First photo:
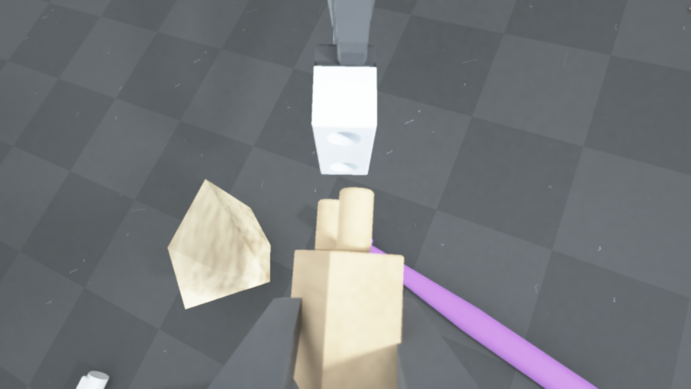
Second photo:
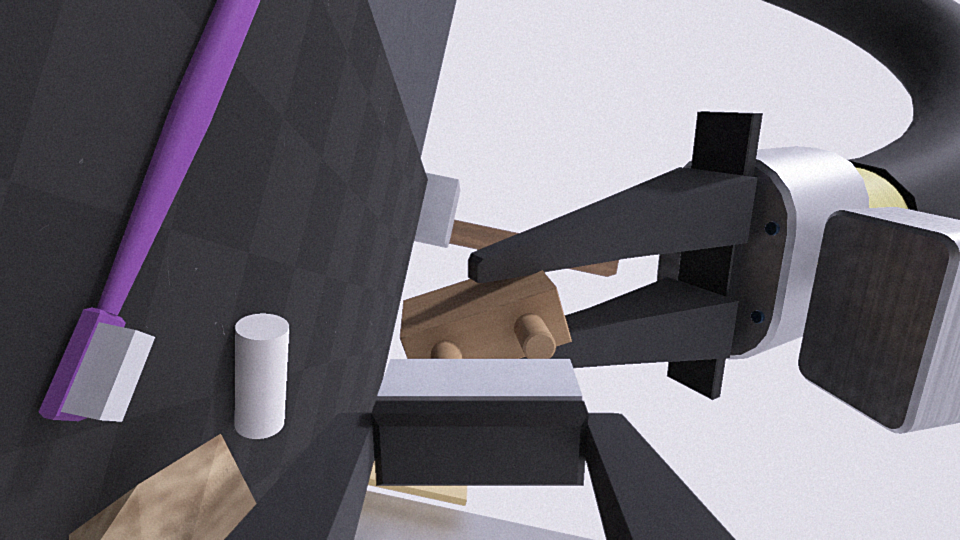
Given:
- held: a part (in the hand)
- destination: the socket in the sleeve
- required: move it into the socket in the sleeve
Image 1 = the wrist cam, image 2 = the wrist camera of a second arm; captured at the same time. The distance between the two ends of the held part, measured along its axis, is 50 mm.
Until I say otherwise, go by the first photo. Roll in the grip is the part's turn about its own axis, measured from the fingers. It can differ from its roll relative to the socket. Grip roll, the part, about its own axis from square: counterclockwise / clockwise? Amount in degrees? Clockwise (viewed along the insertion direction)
clockwise, 16.6°

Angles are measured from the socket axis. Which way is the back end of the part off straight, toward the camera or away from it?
Away from the camera, by 5.9°.

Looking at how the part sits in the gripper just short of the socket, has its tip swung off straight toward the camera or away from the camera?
Its tip has swung 5.9° toward the camera.

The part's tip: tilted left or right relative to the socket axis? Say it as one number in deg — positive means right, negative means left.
+2.6

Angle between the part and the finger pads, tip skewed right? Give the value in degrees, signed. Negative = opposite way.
+3.4

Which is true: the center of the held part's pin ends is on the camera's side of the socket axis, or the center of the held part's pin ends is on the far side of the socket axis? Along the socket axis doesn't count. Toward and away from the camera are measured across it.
camera's side

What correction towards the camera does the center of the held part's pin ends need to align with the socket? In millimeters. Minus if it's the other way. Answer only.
-3.6

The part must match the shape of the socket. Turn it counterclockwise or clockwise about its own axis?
counterclockwise

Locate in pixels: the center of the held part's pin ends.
(343, 196)

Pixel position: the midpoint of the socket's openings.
(344, 154)

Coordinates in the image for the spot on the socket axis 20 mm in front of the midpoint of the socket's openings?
(343, 222)

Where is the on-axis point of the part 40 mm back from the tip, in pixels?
(333, 348)

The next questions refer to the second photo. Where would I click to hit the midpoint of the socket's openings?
(480, 390)

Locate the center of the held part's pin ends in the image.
(494, 362)

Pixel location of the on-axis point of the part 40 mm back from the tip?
(478, 311)

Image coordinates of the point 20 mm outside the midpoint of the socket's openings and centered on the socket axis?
(480, 351)

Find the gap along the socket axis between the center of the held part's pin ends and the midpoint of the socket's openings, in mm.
13.5 mm

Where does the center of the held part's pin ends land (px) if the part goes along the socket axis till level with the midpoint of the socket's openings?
(495, 390)

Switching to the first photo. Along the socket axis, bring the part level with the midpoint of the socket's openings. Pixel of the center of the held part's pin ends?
(344, 150)

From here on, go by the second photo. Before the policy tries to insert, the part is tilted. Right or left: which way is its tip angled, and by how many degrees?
Right, 5.9 degrees

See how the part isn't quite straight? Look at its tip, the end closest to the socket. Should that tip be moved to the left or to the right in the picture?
Left
